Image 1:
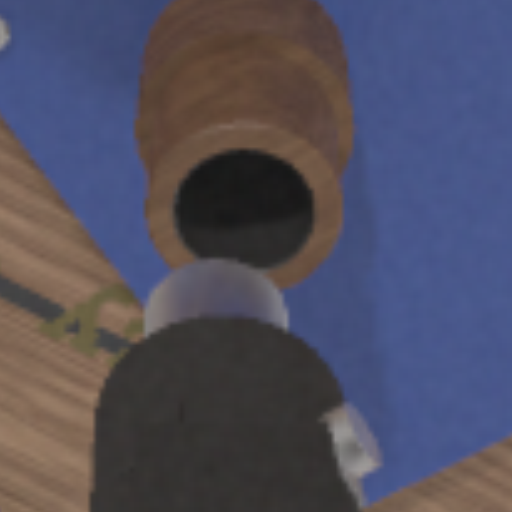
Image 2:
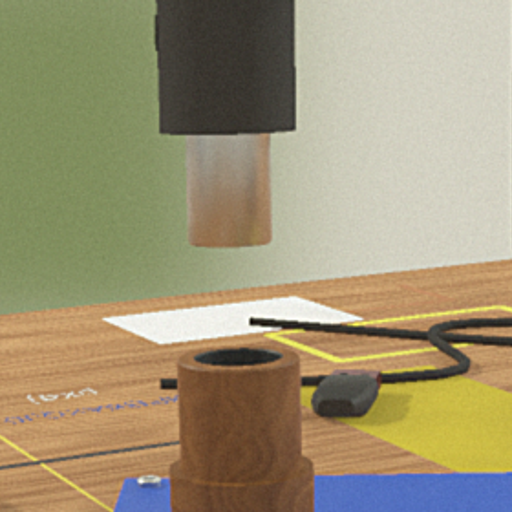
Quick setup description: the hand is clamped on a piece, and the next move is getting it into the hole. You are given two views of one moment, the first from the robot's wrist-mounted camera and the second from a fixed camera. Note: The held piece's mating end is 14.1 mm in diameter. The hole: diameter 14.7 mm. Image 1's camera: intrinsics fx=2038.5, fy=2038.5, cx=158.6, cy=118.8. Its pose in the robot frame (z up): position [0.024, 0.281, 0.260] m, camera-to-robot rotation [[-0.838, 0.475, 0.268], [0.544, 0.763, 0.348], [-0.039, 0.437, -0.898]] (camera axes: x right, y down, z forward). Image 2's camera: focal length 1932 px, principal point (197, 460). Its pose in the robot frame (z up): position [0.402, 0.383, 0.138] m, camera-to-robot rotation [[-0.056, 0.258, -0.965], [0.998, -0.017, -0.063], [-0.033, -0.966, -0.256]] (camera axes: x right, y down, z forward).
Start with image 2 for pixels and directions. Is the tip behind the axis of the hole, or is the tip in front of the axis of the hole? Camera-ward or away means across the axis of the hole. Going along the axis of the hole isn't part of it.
in front
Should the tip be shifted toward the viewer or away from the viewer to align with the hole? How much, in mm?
2.8 mm away
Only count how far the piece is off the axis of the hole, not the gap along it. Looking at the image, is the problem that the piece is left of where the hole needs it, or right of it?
It's left of it.
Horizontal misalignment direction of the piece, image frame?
left
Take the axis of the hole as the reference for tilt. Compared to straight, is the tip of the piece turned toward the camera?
Yes
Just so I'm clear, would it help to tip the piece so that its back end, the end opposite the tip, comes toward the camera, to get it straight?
Yes
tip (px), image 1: (215, 319)
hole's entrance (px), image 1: (243, 213)
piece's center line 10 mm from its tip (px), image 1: (218, 374)
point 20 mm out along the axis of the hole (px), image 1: (243, 311)
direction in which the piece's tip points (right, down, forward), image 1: [0.00, -0.42, 0.91]
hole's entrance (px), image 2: (238, 356)
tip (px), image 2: (230, 243)
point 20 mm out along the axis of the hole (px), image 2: (234, 240)
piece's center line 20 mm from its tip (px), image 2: (227, 121)
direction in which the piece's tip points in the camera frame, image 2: [0.02, 0.98, 0.22]
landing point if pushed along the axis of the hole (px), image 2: (233, 360)
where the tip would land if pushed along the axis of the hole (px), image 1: (218, 220)
